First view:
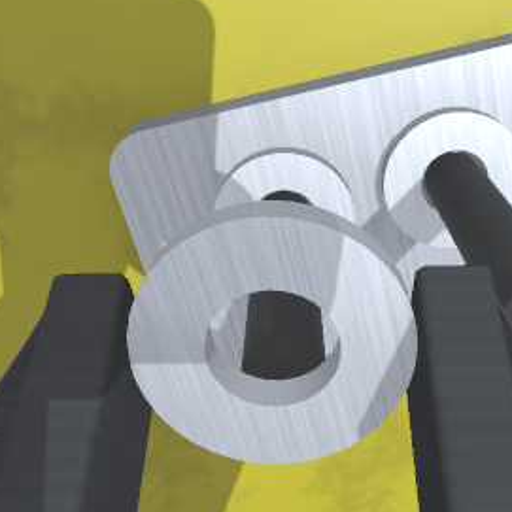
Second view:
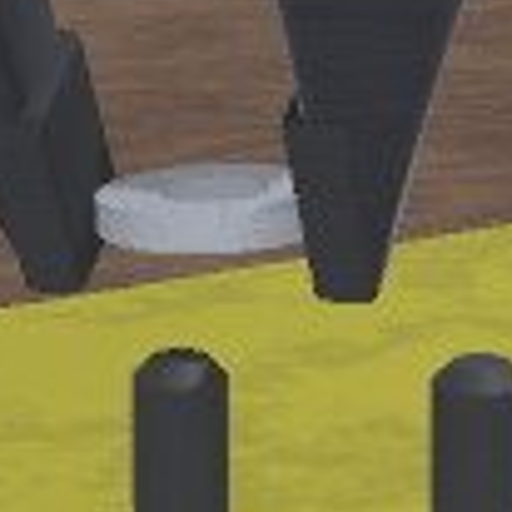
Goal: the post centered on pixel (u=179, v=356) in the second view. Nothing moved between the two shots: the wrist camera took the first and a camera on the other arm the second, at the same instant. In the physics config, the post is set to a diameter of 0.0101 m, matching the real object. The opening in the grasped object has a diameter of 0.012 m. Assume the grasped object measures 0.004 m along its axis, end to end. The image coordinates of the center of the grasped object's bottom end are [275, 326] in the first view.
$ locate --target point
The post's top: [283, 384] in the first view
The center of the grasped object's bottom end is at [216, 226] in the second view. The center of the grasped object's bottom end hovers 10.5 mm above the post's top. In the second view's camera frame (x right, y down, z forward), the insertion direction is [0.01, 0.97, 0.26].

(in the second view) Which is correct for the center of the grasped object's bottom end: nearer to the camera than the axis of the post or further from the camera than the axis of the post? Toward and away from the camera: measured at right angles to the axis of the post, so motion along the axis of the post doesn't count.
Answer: Further
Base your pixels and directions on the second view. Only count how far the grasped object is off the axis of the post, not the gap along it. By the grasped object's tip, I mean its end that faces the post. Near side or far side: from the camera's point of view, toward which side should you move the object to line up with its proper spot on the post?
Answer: Near side
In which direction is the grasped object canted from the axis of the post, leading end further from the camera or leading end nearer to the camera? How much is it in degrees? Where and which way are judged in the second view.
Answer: 1° nearer
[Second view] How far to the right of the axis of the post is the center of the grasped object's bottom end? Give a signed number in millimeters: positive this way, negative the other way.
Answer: 4.1
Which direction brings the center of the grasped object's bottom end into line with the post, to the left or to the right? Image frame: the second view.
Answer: Left
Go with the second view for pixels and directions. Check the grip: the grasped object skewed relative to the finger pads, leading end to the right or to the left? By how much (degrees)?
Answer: Hard to tell from this view: probably between 4° left and 28° right. I'd look again from closer, or from another side.
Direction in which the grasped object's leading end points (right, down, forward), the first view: [-0.01, -0.40, 0.91]
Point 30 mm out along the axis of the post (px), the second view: [174, 70]
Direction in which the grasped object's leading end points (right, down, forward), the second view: [0.04, 0.97, 0.25]
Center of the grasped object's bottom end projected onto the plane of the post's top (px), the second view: [217, 320]
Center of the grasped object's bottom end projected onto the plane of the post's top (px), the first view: [276, 275]
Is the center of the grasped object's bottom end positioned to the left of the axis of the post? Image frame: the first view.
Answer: Yes
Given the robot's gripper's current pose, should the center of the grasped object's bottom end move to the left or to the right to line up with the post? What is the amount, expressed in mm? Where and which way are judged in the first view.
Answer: 1.0 mm right
